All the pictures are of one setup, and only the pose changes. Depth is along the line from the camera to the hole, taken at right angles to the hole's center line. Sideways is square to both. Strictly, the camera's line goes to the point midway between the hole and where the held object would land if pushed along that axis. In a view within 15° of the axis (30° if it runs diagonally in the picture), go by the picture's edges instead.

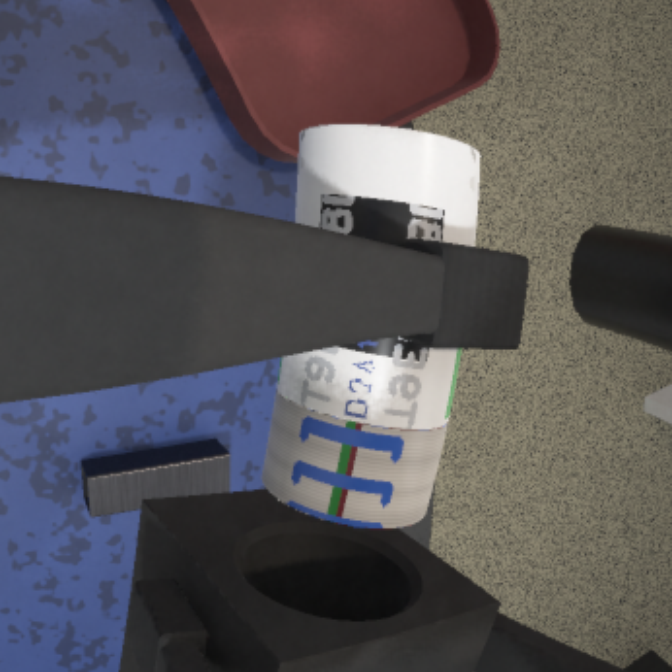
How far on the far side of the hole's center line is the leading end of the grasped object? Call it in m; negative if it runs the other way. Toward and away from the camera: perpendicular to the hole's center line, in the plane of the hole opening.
0.0002

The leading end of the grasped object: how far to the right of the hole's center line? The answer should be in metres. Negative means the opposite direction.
-0.0003

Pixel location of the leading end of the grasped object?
(344, 492)

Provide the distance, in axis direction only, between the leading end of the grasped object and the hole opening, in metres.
0.0120 m

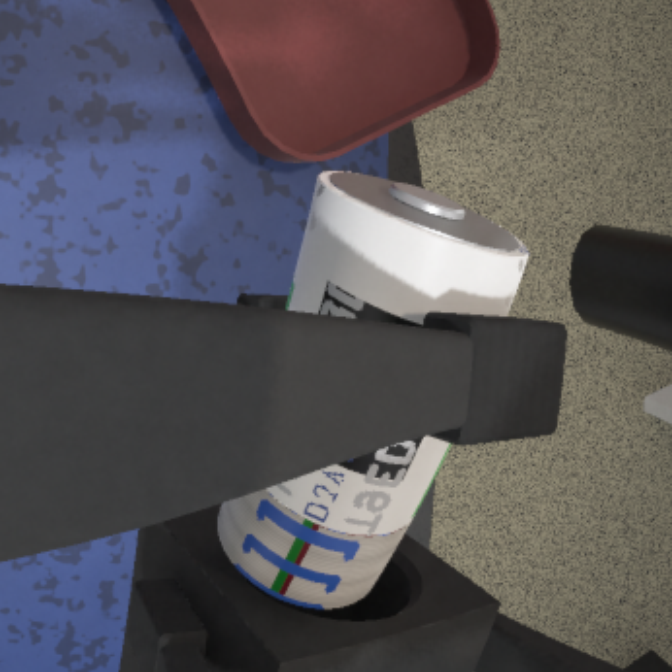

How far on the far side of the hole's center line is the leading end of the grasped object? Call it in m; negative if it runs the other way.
-0.0047

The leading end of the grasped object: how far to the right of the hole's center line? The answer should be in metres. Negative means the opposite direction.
-0.0053

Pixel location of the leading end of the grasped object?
(299, 541)

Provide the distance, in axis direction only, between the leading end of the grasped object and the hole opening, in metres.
0.0051 m

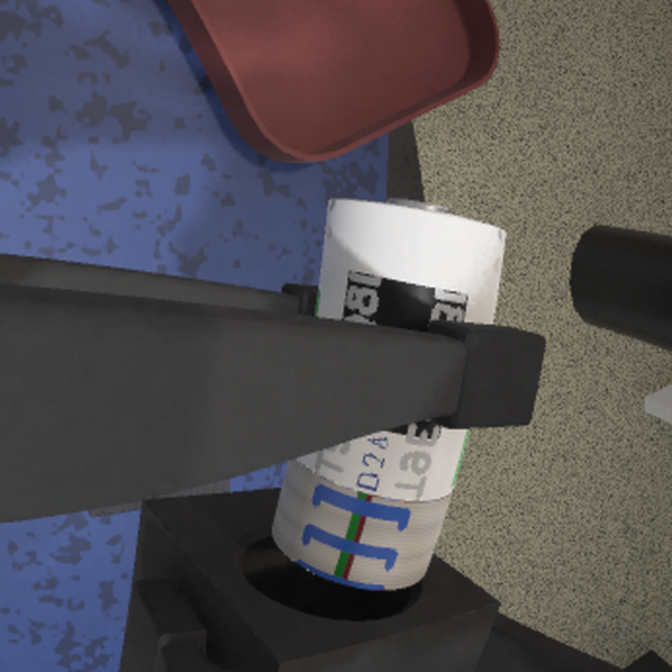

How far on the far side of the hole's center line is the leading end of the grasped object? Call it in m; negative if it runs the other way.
0.0021

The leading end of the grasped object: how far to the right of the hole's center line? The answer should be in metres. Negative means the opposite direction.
0.0025

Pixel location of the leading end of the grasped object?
(349, 546)

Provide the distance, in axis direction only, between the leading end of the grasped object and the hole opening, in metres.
0.0028 m

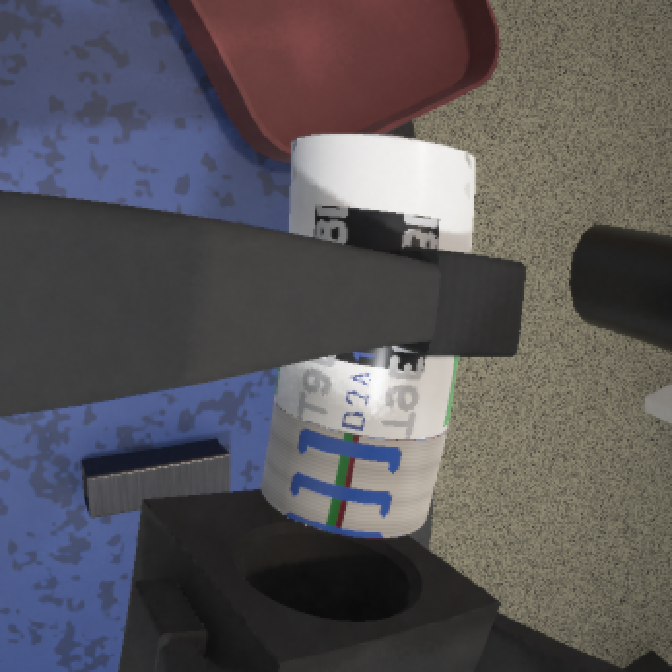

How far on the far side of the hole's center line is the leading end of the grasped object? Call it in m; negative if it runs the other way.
0.0000

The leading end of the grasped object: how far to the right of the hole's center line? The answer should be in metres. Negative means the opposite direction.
0.0000

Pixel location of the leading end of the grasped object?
(344, 500)

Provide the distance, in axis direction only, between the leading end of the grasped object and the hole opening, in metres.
0.0108 m

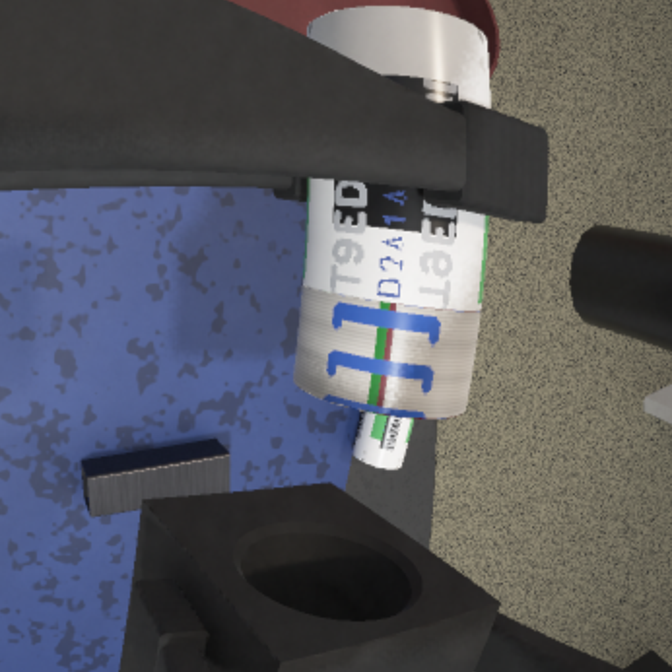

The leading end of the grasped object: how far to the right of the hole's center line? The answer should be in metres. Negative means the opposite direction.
0.0023

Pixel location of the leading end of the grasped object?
(379, 393)

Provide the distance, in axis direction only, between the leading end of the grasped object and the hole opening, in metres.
0.0273 m

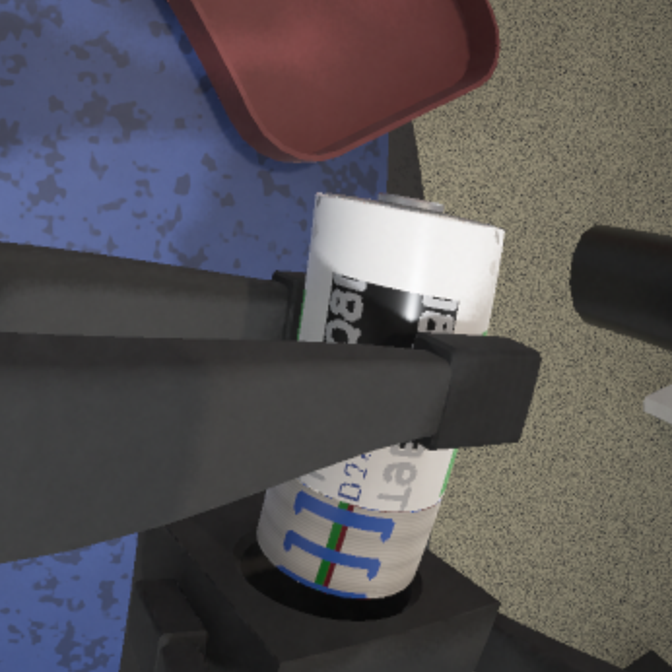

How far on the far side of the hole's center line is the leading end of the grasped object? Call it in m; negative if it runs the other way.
-0.0004

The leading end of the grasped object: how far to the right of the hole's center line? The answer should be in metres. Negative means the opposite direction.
0.0005

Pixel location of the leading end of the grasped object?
(336, 548)

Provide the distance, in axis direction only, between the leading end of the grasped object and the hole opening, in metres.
0.0032 m

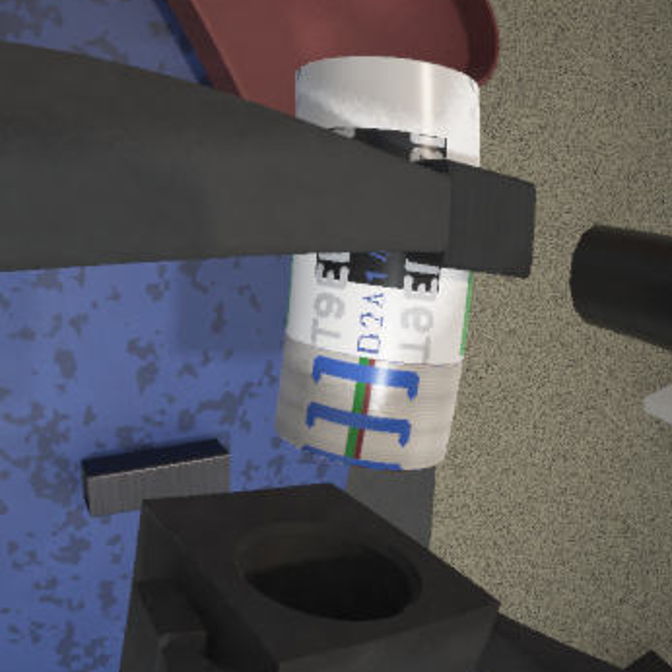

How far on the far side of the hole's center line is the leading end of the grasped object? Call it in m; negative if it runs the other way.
-0.0001

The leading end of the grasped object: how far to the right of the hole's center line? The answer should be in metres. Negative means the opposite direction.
0.0005

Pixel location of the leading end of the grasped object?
(359, 439)

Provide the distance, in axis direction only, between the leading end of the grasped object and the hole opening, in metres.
0.0205 m

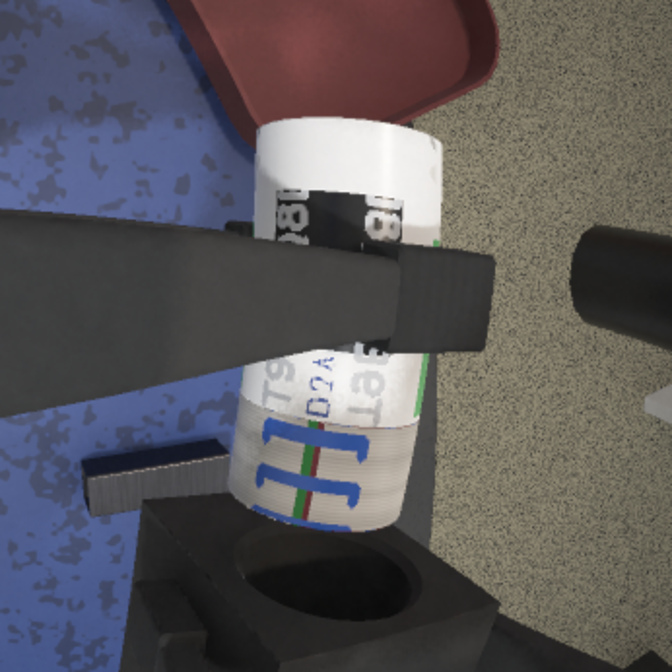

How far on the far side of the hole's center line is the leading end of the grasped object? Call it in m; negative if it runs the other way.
-0.0035

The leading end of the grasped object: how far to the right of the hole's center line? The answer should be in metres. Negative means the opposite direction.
-0.0046

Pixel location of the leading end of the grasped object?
(314, 497)

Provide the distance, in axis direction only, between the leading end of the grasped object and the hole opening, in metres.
0.0118 m
